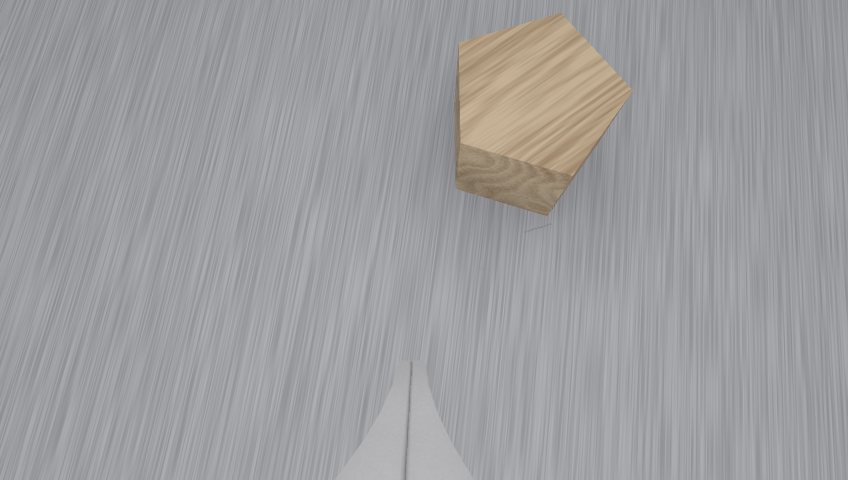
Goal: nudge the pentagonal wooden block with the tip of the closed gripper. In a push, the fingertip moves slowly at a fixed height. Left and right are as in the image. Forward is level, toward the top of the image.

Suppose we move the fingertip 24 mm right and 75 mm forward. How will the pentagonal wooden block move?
It slides, and turns clockwise by about 20° (seen from above).

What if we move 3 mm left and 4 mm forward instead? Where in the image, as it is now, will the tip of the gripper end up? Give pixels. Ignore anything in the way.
(400, 350)

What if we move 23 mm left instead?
(329, 365)

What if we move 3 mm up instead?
(411, 364)

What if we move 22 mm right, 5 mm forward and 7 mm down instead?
(487, 350)
